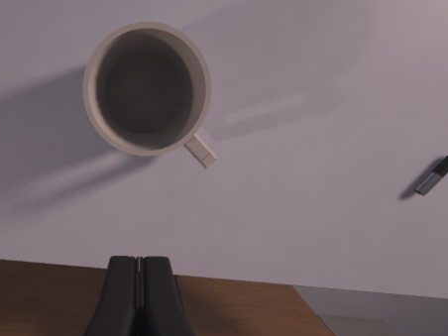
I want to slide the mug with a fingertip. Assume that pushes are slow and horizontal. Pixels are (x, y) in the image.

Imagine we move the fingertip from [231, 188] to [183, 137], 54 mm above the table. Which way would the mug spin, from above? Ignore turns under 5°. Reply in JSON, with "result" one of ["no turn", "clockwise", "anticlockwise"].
{"result": "no turn"}
